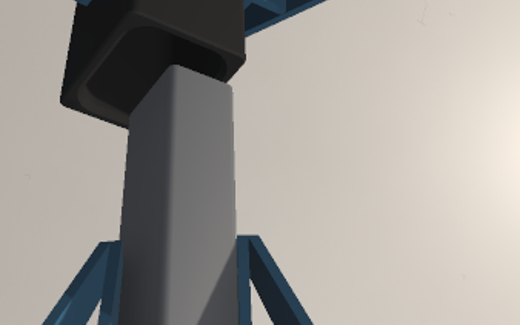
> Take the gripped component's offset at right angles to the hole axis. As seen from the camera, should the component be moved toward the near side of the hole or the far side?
near
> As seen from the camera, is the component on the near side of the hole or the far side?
far
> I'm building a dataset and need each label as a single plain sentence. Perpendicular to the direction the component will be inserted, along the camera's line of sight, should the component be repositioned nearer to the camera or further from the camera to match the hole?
It should be repositioned nearer to the camera.
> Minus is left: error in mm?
5 mm
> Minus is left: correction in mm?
-5 mm
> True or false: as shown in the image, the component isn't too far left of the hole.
True
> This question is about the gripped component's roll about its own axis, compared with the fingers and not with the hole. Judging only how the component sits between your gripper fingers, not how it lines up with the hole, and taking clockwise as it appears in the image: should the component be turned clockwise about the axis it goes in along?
No
